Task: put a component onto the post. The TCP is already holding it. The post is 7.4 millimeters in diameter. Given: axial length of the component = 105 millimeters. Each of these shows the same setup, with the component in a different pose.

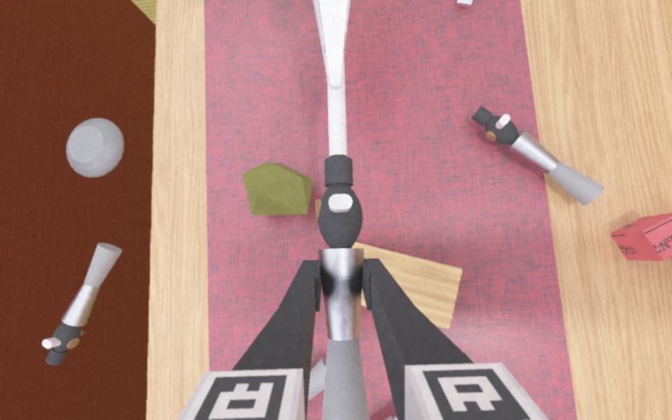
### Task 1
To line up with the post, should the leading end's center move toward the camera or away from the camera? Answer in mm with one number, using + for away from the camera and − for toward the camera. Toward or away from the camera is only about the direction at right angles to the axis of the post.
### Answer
0
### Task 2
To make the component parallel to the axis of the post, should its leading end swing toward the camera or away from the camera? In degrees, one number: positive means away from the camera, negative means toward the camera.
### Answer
0
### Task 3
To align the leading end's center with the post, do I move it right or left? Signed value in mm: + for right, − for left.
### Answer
0
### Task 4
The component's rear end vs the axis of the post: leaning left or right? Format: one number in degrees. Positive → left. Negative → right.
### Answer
0

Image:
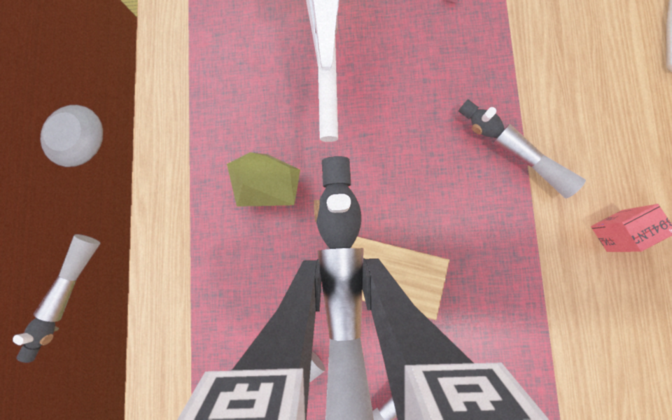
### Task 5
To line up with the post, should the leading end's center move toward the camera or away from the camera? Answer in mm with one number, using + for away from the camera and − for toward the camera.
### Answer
-3
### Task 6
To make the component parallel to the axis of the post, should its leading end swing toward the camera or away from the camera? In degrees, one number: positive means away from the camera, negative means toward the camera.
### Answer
0
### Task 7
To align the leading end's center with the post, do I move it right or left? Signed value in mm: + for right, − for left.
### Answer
-3
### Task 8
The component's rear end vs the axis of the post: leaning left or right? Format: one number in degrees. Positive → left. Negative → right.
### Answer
-1

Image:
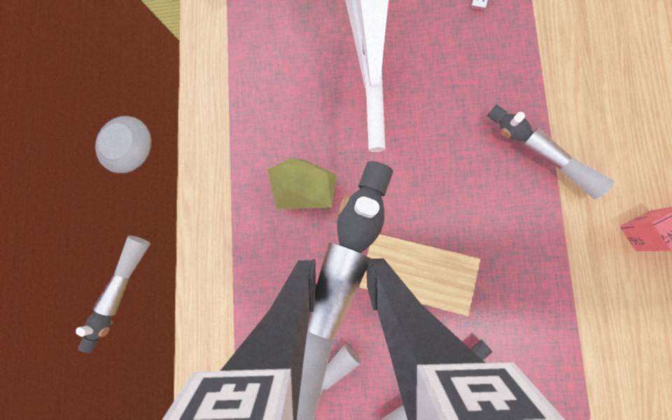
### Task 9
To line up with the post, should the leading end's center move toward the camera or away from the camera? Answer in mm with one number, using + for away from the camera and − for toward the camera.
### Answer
12
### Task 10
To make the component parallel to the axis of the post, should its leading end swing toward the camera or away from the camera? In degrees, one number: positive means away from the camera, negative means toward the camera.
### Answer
-4
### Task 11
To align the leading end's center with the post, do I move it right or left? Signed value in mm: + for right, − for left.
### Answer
-1
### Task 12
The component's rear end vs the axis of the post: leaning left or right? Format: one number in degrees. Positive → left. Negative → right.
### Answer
22

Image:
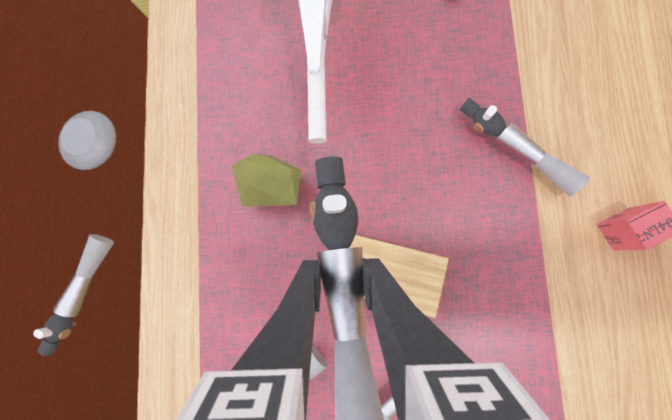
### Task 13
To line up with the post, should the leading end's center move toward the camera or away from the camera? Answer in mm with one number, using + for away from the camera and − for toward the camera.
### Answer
2
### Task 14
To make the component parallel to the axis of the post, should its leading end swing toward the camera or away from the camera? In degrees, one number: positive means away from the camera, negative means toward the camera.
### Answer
1
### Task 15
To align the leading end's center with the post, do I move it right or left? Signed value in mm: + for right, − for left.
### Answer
-4
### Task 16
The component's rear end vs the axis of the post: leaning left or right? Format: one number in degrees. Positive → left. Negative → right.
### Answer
-5

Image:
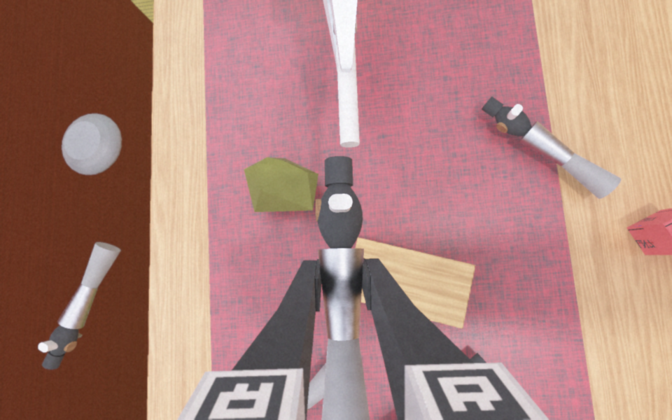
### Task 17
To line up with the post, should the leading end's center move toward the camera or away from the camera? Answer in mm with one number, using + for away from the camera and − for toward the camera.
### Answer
-10
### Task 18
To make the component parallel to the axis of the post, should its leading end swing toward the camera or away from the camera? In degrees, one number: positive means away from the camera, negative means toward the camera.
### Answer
0
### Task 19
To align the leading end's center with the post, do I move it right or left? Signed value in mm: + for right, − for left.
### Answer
5
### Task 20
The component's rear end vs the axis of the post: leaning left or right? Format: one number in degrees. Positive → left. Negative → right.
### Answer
1

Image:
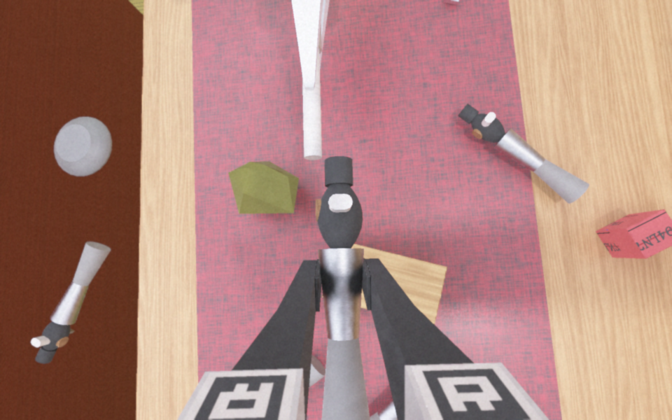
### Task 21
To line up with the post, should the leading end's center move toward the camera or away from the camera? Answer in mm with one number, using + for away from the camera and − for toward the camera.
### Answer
0
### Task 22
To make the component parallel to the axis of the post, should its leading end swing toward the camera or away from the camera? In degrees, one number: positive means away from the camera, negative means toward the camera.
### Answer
-1
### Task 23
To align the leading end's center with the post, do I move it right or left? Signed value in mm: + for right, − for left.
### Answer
-11
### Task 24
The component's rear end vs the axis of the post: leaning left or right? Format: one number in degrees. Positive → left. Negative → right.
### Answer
0

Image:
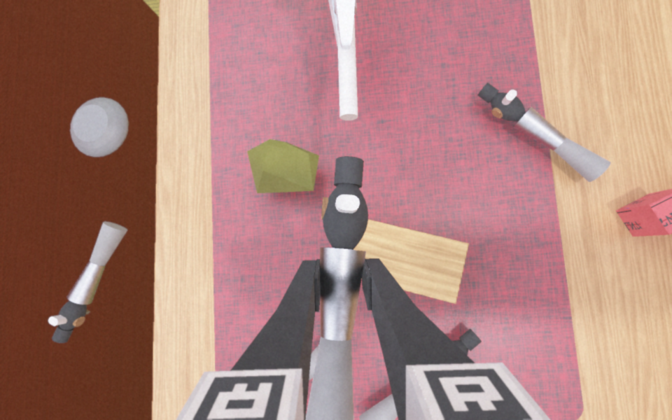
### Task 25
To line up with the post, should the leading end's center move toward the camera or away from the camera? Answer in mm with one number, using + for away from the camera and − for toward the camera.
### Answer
-2
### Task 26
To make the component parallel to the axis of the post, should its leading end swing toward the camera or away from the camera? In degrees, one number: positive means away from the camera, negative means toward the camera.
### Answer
0
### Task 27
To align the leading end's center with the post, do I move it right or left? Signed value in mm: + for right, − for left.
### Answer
0
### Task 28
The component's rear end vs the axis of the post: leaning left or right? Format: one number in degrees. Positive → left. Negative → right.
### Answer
6

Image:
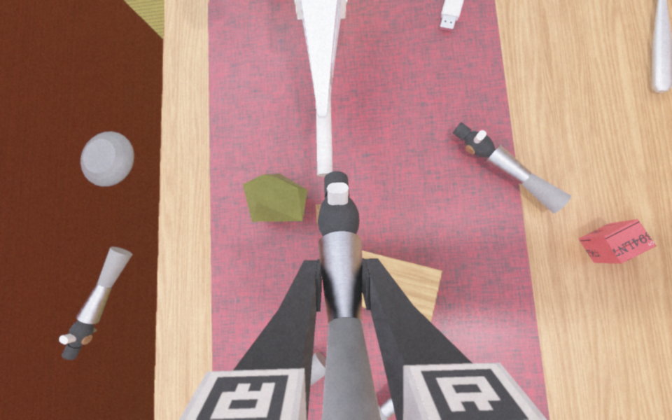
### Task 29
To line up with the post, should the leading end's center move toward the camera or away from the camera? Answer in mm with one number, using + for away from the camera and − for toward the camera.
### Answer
3
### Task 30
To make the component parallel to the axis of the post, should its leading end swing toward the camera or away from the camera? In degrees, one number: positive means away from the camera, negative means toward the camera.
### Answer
-30
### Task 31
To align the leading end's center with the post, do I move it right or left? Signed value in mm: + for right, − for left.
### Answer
-5
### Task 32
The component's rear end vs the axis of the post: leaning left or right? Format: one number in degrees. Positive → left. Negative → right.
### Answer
-1
